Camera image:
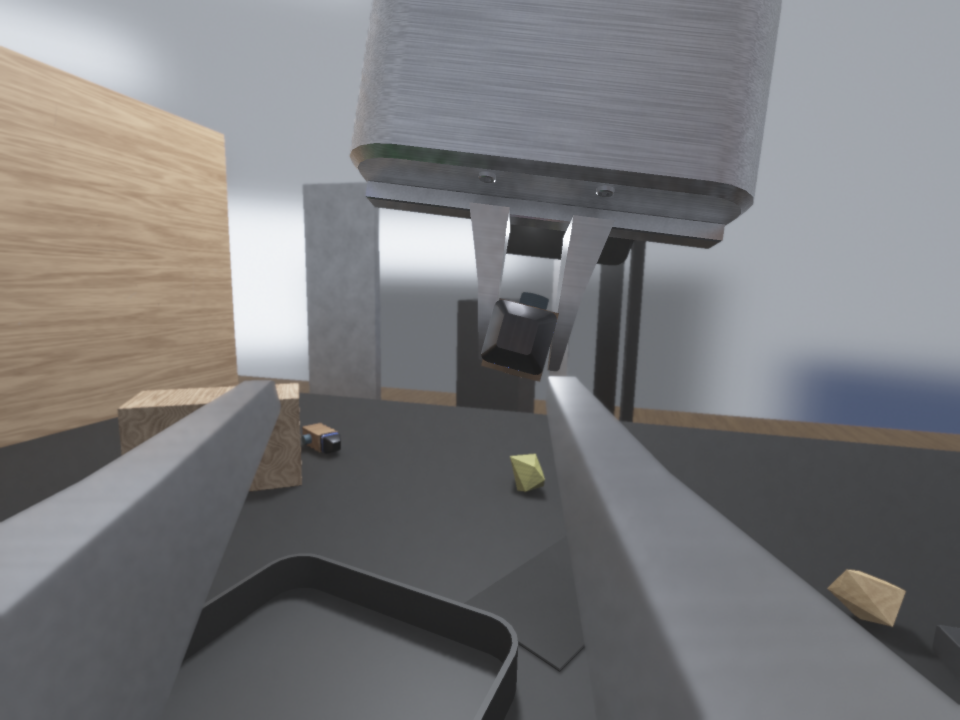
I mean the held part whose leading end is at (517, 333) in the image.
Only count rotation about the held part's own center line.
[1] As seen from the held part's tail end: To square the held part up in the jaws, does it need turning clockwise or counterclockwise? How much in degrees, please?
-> clockwise, 7°

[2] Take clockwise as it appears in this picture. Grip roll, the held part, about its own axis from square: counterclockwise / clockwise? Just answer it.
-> clockwise

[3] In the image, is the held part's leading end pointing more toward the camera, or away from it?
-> toward

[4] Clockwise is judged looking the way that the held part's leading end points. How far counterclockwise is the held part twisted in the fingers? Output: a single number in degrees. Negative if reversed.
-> 7

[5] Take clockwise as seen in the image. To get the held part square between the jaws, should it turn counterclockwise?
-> yes
